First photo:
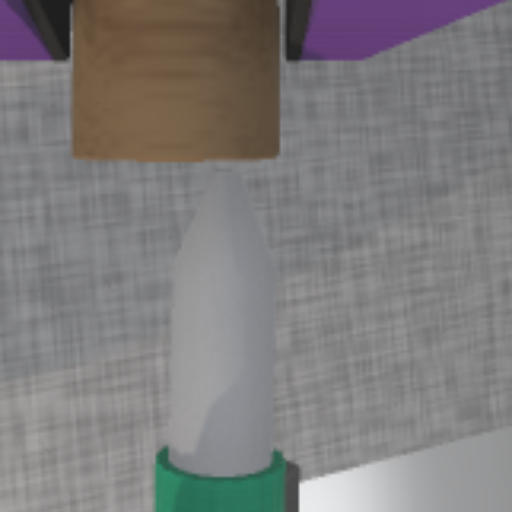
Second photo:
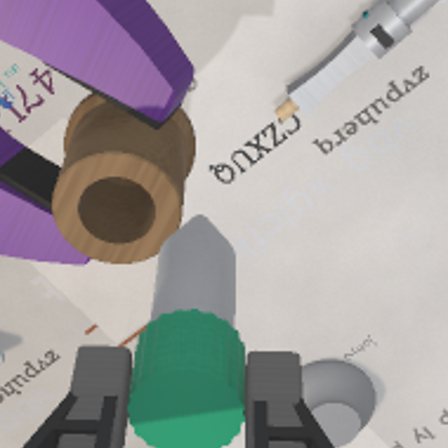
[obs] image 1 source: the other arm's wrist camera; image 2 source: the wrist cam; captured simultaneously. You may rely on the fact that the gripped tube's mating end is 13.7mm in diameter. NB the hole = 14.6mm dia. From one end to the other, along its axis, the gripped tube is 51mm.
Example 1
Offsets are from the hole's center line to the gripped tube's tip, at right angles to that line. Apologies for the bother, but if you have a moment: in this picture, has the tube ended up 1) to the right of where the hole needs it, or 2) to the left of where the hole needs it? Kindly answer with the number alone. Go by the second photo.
1
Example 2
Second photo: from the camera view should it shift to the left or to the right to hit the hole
to the left
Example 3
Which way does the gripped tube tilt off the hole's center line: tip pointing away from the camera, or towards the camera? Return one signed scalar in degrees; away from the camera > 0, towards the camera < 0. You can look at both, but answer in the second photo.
-1
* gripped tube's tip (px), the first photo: [227, 171]
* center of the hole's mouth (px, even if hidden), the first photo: [176, 157]
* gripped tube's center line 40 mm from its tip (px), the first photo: [219, 478]
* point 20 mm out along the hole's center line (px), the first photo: [175, 329]
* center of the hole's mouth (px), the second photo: [116, 211]
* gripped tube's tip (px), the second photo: [200, 222]
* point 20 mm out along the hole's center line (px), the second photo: [104, 270]
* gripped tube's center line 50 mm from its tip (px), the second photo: [186, 410]
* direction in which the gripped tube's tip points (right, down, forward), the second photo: [0.04, -0.52, 0.85]
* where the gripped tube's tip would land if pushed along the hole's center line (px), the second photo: [200, 216]
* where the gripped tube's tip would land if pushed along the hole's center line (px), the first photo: [227, 154]
